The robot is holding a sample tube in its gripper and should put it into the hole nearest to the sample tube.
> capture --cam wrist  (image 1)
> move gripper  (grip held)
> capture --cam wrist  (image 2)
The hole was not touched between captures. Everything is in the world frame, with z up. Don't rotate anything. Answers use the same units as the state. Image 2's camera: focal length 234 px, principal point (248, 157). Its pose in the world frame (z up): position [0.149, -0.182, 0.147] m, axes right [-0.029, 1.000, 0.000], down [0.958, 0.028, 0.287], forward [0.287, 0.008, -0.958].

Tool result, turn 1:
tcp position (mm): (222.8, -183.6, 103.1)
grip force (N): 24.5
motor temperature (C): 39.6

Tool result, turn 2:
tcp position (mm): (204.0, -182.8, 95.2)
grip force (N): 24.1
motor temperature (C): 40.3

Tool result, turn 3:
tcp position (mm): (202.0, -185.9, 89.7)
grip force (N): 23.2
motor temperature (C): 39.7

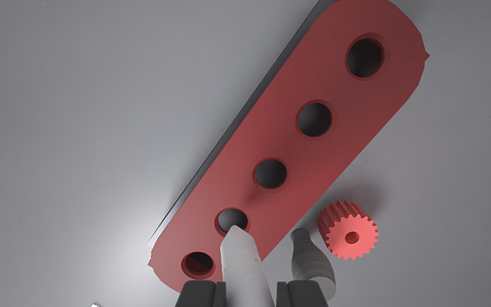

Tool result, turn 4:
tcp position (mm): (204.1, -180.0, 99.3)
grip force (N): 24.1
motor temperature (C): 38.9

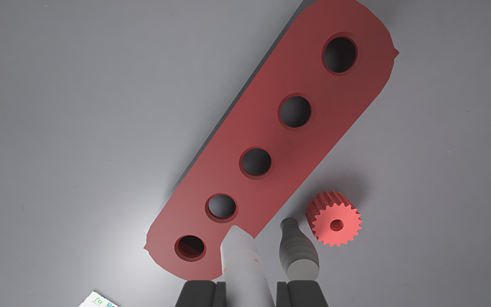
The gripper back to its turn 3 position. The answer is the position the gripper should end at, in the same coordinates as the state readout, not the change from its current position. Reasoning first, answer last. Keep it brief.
Now at (204.1, -180.0, 99.3)
Move by (-2.1, -5.9, -9.6)
x: 204.1 - 2.1 = 202.0
y: -180.0 - 5.9 = -185.9
z: 99.3 - 9.6 = 89.7
So: (202.0, -185.9, 89.7)
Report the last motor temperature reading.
38.9 C
